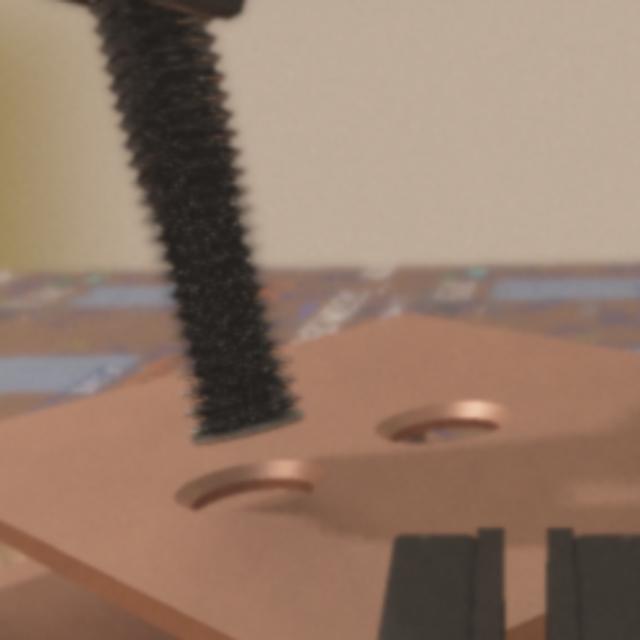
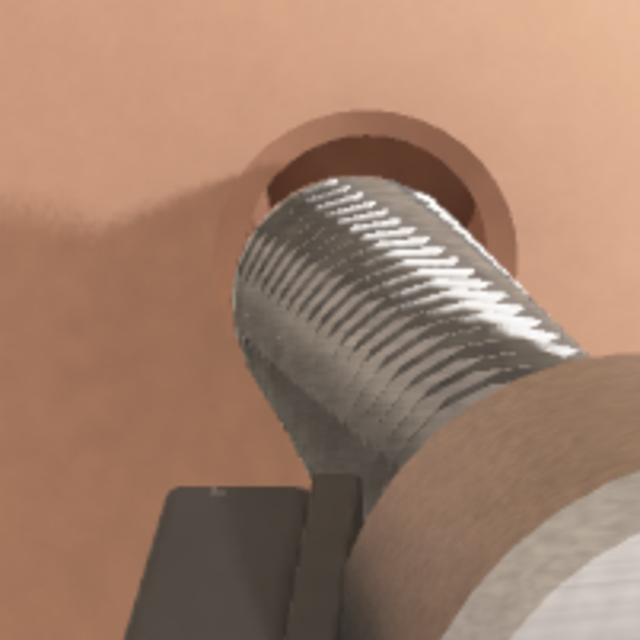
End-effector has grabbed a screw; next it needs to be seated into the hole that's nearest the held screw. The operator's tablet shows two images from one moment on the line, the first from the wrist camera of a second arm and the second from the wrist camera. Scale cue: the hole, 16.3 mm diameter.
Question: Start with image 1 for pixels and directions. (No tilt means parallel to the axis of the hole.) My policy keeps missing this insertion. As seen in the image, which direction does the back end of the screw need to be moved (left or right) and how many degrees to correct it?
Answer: Right, 5 degrees

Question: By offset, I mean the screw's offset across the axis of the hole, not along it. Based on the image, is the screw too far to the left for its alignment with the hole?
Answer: No

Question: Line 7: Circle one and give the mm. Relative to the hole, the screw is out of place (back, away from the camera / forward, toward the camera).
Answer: Forward, toward the camera, 0.6 mm

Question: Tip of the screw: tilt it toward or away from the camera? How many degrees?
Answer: Away, 11°

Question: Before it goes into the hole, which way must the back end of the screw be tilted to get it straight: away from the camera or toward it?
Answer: The back end must be tilted 11° toward the camera.
